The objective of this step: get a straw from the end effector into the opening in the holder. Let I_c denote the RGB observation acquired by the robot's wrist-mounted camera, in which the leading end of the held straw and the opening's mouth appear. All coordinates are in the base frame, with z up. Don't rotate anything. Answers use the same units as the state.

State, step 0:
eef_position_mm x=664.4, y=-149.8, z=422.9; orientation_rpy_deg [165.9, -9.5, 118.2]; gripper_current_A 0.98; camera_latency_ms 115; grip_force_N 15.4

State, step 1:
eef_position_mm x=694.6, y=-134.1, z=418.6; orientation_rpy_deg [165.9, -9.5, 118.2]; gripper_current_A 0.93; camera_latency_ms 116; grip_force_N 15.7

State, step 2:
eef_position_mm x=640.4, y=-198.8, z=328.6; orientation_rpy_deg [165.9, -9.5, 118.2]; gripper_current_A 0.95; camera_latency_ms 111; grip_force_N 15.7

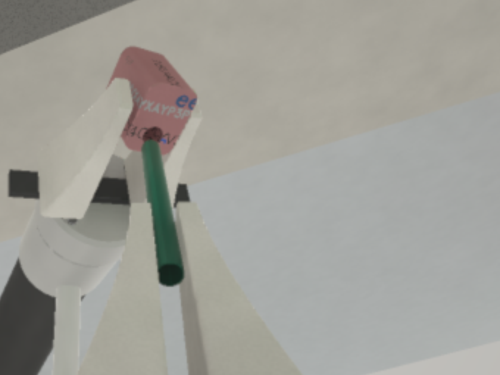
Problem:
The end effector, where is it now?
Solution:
x=640.4, y=-198.8, z=328.6
